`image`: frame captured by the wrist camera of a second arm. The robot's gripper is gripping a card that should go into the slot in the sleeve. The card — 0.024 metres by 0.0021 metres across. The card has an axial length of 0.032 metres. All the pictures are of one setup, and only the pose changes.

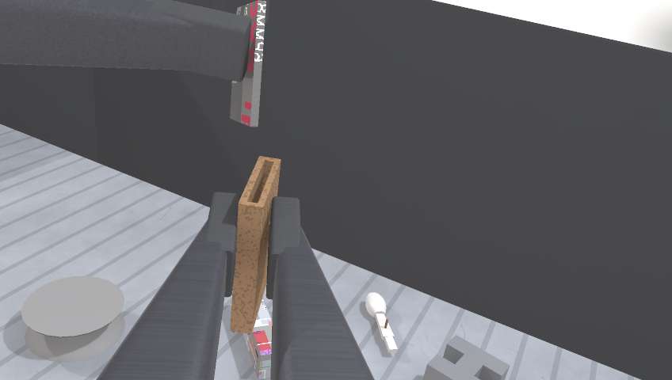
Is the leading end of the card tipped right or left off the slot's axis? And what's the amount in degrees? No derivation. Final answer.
right, 1°

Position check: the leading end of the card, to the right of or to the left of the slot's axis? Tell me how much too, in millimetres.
left, 6.2 mm

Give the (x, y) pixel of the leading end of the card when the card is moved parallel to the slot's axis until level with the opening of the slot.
(240, 159)

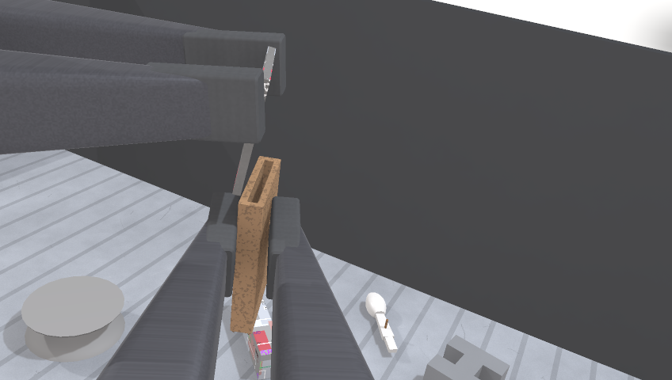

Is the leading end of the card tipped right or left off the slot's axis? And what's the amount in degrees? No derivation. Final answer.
left, 9°

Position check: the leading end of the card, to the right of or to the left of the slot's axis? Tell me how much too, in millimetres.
left, 5.5 mm

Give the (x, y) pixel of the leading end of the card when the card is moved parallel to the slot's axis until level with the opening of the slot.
(240, 181)

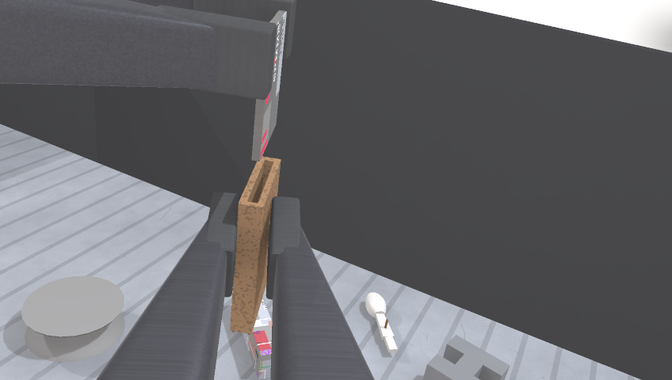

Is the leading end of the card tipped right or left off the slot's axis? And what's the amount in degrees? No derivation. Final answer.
0°

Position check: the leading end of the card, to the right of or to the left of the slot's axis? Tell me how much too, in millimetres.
0.0 mm

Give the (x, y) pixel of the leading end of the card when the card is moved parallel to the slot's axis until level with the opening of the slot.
(261, 179)

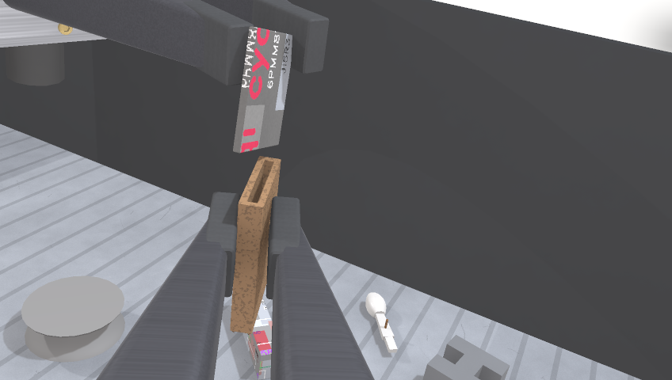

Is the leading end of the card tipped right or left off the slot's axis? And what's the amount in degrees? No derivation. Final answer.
left, 3°

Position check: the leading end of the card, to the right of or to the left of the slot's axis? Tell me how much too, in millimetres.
left, 1.8 mm

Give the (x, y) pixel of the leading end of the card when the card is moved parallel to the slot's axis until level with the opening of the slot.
(255, 168)

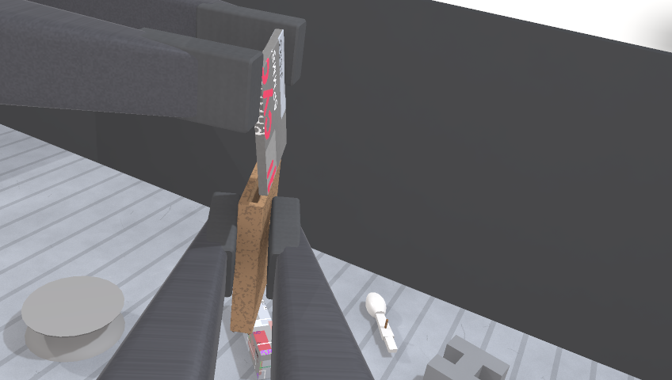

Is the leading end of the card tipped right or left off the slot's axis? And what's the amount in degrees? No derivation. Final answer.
right, 7°

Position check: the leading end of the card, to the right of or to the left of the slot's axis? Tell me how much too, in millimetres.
right, 3.0 mm

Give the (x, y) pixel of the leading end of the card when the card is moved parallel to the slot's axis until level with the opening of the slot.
(270, 198)
